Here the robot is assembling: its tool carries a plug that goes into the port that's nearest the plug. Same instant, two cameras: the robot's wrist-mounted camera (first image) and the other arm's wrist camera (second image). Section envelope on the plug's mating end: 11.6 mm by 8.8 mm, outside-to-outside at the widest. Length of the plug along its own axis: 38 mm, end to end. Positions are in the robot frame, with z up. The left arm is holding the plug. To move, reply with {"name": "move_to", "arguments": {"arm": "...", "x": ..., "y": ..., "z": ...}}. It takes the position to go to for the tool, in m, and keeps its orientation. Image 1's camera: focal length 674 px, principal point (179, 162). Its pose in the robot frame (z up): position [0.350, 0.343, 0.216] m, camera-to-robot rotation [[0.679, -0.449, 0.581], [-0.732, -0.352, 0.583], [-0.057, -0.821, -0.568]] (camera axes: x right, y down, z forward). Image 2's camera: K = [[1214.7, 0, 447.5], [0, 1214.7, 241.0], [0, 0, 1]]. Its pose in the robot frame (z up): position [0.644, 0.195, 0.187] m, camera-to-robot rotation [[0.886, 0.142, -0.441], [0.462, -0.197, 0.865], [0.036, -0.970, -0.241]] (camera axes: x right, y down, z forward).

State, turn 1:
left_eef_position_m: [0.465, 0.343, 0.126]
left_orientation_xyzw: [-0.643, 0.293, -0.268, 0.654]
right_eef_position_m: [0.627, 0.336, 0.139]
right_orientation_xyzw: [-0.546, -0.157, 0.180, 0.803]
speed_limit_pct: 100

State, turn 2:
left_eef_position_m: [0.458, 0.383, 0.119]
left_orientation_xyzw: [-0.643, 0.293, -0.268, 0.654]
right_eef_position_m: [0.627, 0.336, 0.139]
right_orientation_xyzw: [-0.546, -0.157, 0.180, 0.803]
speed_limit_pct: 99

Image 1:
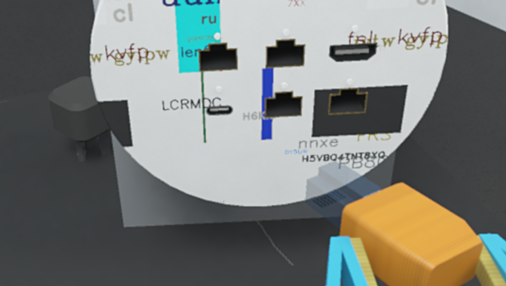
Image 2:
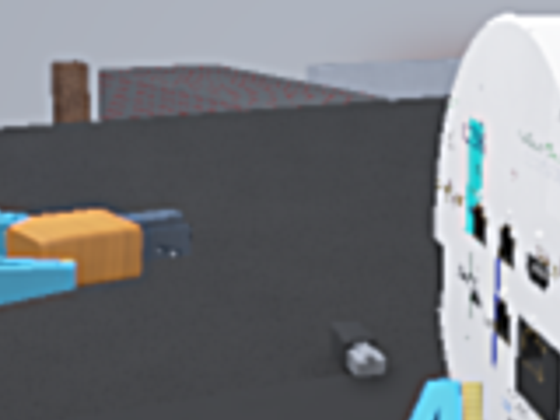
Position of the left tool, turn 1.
[0.465, 0.343, 0.126]
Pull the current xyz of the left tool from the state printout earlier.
[0.458, 0.383, 0.119]
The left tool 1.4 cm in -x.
{"name": "move_to", "arguments": {"arm": "left", "x": 0.444, "y": 0.383, "z": 0.119}}
